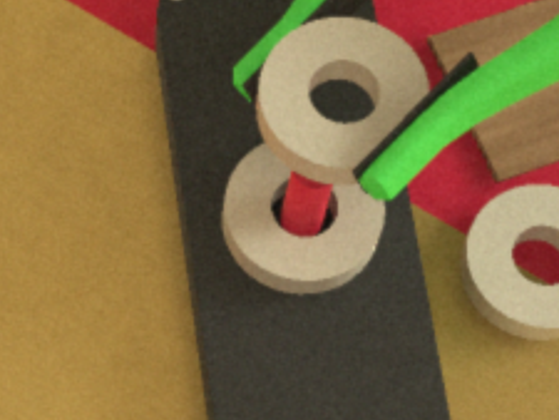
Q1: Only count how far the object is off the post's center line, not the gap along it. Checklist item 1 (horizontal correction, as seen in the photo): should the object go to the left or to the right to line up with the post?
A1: Left

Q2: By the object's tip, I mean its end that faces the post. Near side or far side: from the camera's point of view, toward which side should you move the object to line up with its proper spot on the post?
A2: Near side

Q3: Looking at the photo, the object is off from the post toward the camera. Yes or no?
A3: No
